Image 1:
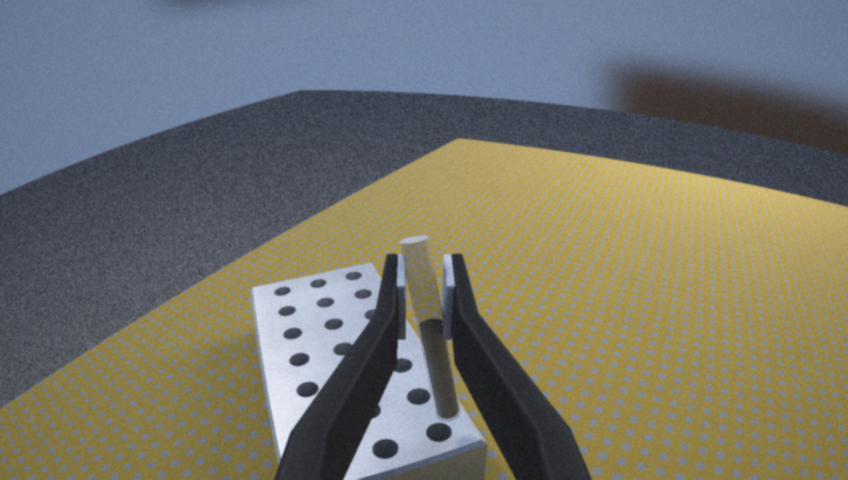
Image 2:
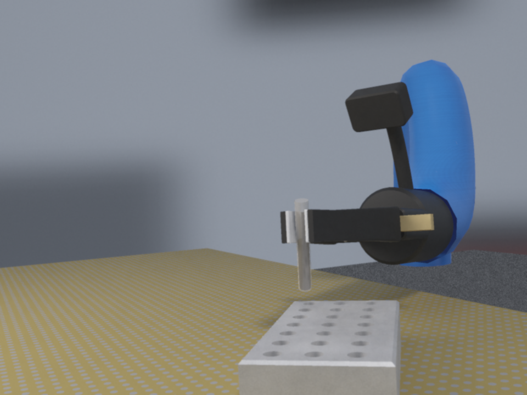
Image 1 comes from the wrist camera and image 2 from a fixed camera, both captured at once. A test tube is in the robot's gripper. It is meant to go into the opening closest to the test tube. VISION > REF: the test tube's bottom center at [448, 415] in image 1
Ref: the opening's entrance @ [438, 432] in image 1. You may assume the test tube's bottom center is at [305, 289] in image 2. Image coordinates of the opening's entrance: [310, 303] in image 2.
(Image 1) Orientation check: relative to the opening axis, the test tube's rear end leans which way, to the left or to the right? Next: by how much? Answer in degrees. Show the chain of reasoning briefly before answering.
Bottom at [448, 415]
50 mm back along its center line: [423, 287]
If it were straight, that would be at [447, 301]
The difference has a component of 24.6 px to the left
At about 3.19 px/mm, that's 24.6 / 3.19 = 7.7 mm
Its rear end leans asin(7.7 / 50) = 9° that way, so its bottom points to the right
Final answer: 9° left

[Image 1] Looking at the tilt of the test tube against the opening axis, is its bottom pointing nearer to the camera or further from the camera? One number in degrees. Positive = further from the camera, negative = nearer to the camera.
-14

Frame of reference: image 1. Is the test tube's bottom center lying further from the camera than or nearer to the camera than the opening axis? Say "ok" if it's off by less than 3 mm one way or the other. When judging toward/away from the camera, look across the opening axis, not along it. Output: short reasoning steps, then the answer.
Image 1: bottom at [448, 415], opening at [438, 432]
Image 2: bottom at [305, 289], opening at [310, 303]
Let g be the gap along the axis, d the offset away from image 1's camera, and s the offset to the right in image 1
s ≈ 3.8 mm
In image 1 it looks 6.2 mm out along the axis: 0.65 g + 0.76 d - 0.01 s = 6.2
In image 2 it looks 10.3 mm out along the axis: 0.98 g - 0.16 d + 0.1 s = 10.3
Solving: g = 10.1 mm, d = -0.4 mm
Final answer: ok

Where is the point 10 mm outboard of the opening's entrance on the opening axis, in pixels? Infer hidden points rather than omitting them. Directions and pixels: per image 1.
[438, 414]

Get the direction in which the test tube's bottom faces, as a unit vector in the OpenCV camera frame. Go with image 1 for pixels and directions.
[0.18, 0.96, 0.21]

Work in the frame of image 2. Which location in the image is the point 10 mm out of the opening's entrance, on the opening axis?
[309, 289]

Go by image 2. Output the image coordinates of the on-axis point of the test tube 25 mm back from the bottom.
[303, 256]

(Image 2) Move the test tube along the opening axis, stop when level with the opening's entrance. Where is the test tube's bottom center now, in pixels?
[306, 303]

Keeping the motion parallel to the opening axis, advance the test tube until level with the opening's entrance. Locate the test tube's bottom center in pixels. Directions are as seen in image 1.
[448, 432]
